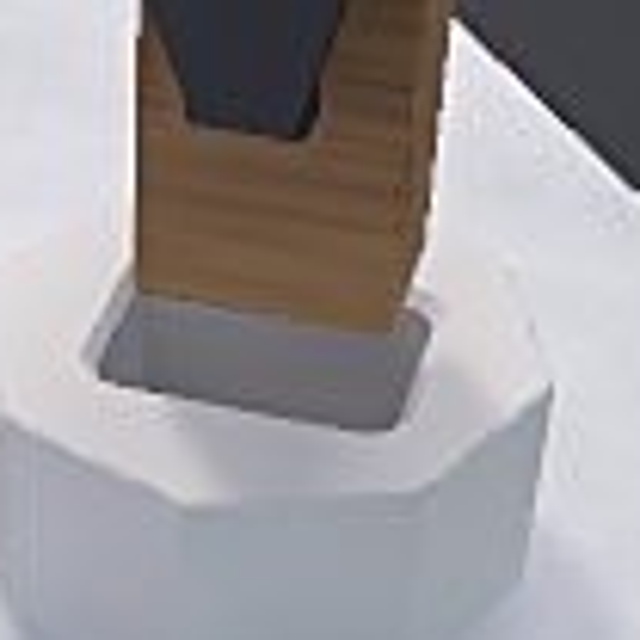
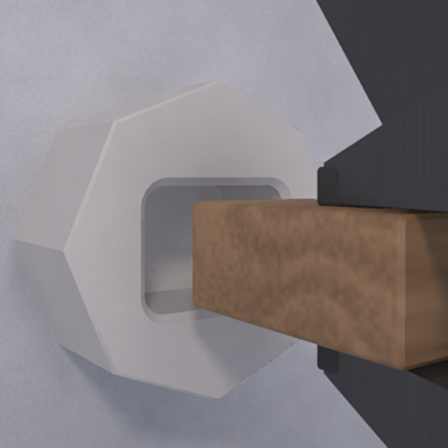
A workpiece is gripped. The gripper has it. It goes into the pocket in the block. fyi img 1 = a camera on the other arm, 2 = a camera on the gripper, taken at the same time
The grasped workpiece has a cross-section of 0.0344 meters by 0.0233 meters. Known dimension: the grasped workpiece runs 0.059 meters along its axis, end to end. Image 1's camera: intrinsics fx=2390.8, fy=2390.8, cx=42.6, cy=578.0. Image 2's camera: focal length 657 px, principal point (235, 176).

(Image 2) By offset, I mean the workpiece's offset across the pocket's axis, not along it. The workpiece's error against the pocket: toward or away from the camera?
Away

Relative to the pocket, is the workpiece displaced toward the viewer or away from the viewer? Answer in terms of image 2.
Away from the viewer

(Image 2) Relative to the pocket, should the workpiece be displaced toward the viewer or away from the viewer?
Toward the viewer
